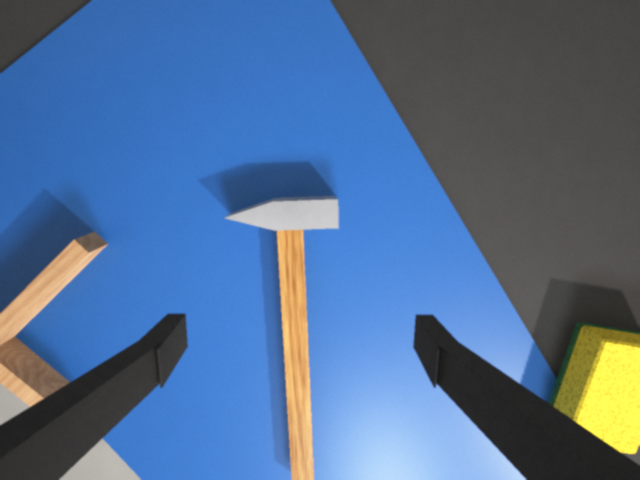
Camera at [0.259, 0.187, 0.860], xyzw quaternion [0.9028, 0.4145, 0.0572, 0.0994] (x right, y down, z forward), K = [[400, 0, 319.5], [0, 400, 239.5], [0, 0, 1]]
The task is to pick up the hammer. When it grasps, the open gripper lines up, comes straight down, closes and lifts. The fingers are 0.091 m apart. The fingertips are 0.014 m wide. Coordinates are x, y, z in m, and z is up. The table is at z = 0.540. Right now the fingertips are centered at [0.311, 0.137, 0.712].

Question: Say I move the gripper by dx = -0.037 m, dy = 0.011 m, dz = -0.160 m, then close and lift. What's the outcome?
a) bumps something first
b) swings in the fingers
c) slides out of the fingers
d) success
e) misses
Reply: c

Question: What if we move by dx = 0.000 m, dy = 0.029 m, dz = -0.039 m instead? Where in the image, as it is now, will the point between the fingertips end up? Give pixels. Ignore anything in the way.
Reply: [348, 258]

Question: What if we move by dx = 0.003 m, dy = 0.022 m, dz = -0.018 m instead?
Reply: [344, 286]
